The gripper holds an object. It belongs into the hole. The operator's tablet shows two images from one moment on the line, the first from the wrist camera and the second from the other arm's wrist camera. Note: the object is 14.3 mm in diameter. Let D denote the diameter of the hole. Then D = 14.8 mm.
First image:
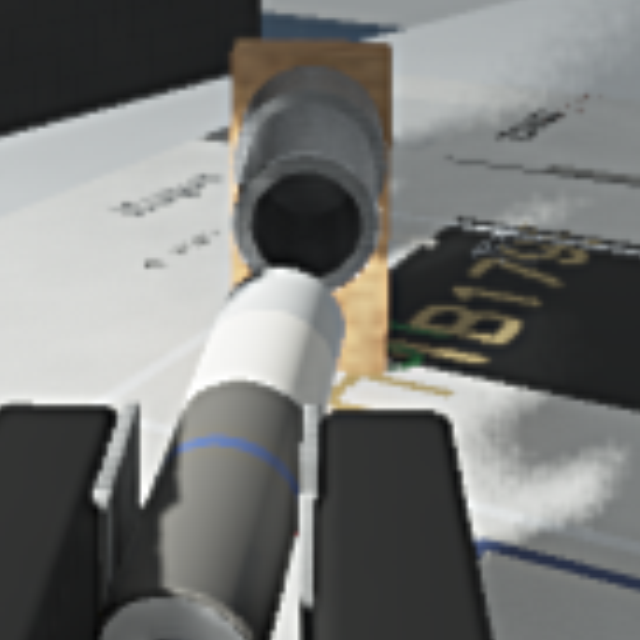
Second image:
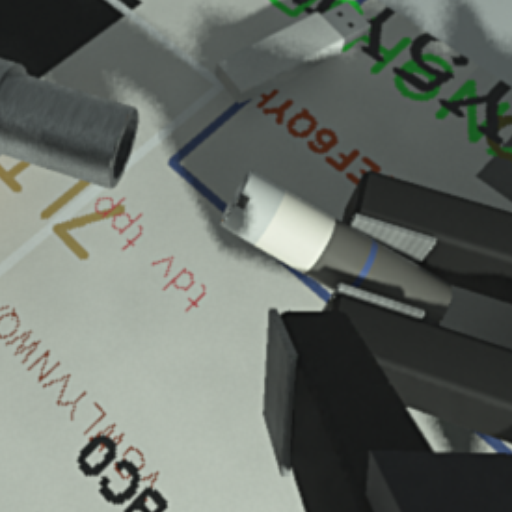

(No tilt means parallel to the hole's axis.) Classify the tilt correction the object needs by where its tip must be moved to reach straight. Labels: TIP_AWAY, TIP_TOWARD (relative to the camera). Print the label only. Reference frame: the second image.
TIP_AWAY
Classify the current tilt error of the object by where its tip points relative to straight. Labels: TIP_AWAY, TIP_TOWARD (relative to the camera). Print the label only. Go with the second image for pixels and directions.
TIP_TOWARD
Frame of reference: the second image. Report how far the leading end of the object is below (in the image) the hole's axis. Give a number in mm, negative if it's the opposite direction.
+3.1
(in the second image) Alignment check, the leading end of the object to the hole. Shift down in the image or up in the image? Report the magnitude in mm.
3.1 mm up
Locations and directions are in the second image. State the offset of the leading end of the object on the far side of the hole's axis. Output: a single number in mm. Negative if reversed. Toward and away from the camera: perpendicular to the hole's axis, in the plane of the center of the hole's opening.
+1.4
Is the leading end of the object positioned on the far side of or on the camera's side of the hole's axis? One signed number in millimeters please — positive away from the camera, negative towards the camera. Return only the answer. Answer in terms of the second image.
+1.4
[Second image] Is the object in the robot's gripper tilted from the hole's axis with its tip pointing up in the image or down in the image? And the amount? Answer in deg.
13 degrees up
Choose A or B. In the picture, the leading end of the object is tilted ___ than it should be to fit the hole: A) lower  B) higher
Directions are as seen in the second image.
B
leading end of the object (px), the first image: (284, 321)
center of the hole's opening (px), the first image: (306, 226)
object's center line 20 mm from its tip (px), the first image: (249, 430)
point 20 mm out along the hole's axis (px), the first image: (303, 277)
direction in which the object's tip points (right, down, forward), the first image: [0.15, -0.39, 0.91]
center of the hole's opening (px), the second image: (124, 148)
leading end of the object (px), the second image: (234, 197)
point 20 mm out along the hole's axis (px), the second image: (207, 174)
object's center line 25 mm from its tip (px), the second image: (332, 253)
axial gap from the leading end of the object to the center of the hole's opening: 27.3 mm
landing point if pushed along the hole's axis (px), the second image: (121, 161)
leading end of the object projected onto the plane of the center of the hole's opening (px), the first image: (291, 245)
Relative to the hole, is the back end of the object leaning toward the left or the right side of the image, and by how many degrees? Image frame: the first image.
Toward the left side, 7 degrees
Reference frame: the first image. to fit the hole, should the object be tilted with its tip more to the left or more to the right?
left
